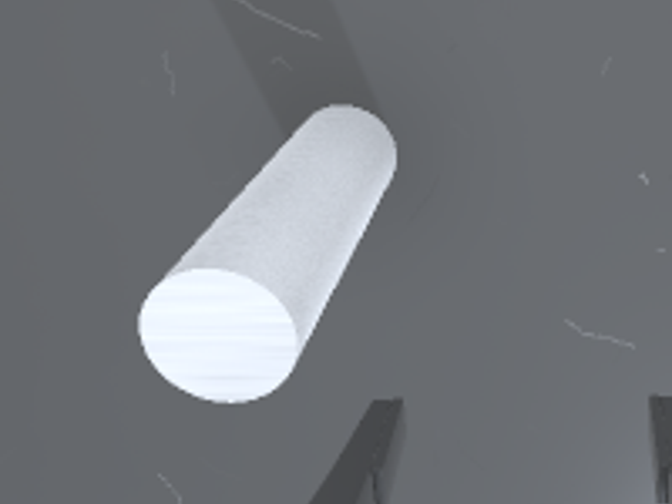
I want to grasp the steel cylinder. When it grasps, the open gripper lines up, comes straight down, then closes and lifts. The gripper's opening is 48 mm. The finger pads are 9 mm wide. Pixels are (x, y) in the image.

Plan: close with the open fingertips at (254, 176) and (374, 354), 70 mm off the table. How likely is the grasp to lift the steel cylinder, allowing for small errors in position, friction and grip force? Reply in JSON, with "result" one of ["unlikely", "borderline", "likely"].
{"result": "borderline"}
